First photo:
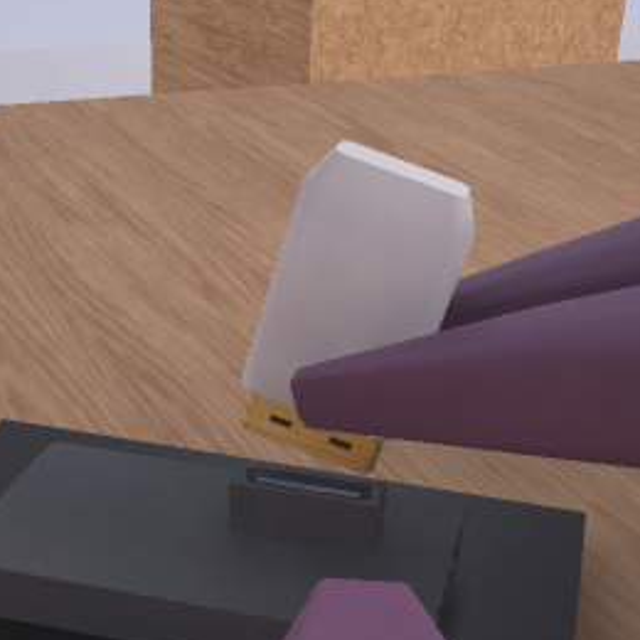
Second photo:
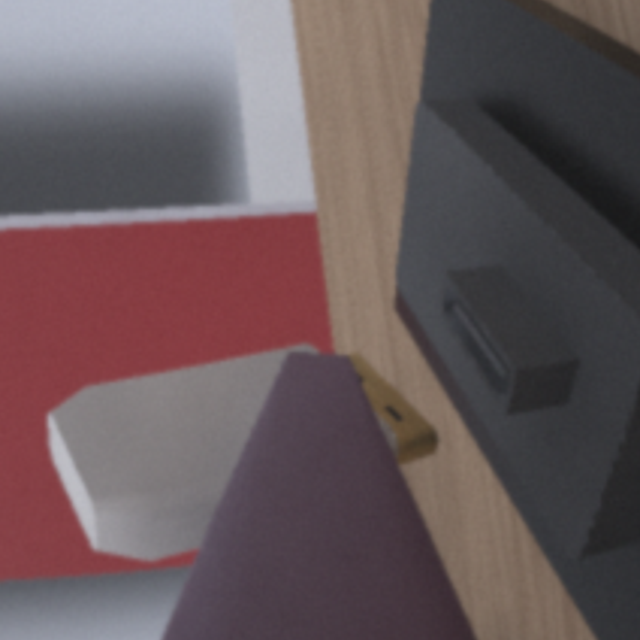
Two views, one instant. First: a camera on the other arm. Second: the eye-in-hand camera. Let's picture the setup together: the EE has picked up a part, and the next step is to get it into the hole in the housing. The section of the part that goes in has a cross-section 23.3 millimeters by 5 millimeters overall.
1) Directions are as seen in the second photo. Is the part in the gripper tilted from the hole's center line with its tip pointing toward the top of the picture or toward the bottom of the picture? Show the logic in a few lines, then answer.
Tip at (393, 401)
30 mm back along its center line: (206, 449)
If it were straight, that would be at (191, 424)
The difference has a component of 24.0 px toward the bottom of the picture
At about 7.21 px/mm, that's 24.0 / 7.21 = 3.3 mm
Its back end leans asin(3.3 / 30) = 6° that way, so its tip points toward the top of the picture
Final answer: Up
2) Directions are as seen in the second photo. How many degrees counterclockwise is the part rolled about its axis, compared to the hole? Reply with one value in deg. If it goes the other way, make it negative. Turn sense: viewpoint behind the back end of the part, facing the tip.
+2
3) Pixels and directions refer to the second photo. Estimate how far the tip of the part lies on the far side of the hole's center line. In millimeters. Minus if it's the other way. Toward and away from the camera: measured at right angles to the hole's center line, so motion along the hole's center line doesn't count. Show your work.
The second photo: tip at (393, 401), hole at (474, 339)
The first photo: tip at (306, 445), hole at (308, 483)
Let g be the gap along the axis, d the offset away from the second photo's camera, and s the offset downward in the second photo
s ≈ 7.5 mm
In the second photo it looks 13.0 mm out along the axis: 0.91 g + 0.41 d - 0.01 s = 13.0
In the first photo it looks -0.5 mm across the axis (right is positive): -0.89 d + 0.45 s = -0.5
Solving: g = 12.4 mm, d = 4.4 mm
Final answer: +4.4
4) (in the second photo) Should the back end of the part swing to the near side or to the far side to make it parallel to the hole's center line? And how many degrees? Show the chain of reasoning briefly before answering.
If it were straight, the part would be seen about 71° from end-on
It's seen about 58° from end-on
Its back end leans 71 - 58 = 13° to the near side, so its tip points to the far side
Final answer: Far side, 13°
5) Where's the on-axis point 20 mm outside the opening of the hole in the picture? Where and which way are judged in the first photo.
(312, 381)
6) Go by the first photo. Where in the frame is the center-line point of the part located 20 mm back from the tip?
(343, 339)
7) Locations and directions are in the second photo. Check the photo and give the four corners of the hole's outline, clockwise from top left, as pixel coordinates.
(446, 282), (511, 371), (504, 403), (441, 311)
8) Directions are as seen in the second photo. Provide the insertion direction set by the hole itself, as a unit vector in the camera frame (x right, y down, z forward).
[0.96, -0.04, 0.26]
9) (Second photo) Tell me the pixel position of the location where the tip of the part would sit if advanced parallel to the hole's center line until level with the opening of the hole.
(468, 390)
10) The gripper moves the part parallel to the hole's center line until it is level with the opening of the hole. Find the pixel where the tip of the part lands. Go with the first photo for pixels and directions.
(304, 509)
